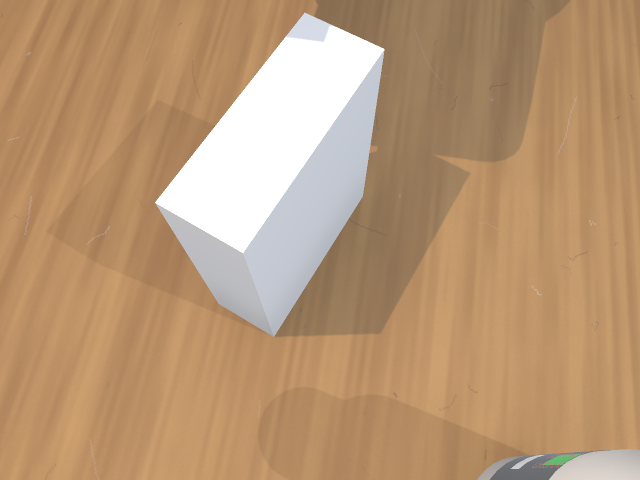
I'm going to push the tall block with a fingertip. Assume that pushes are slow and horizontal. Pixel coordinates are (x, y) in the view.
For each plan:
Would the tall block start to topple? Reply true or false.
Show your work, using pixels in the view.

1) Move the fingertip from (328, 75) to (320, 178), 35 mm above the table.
Center of mass: (287, 198)
The push is 35 mm up, and the edge of the base is 34 mm past the center of mass.
Tipping takes table friction over about 1.0, and most tables have less.
Answer: false
